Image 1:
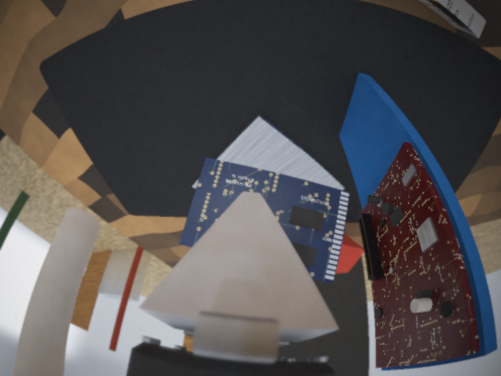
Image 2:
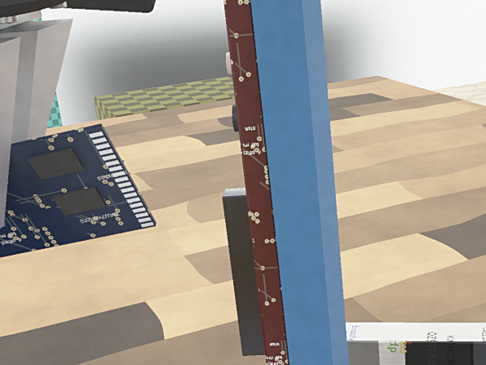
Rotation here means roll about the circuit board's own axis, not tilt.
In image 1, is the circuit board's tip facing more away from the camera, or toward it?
away

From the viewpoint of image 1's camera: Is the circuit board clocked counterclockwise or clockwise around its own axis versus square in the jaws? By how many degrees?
24° clockwise
